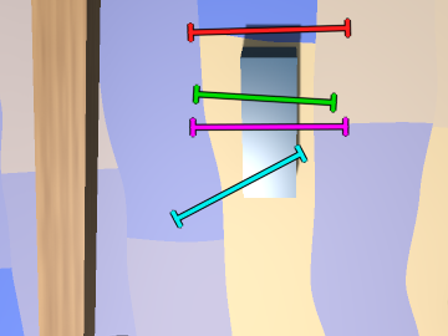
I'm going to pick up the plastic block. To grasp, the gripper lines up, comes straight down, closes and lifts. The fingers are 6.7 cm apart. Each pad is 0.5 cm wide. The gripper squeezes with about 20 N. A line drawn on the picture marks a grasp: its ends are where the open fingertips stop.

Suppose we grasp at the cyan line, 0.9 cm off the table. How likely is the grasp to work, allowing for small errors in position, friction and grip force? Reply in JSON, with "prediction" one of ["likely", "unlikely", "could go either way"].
{"prediction": "unlikely"}
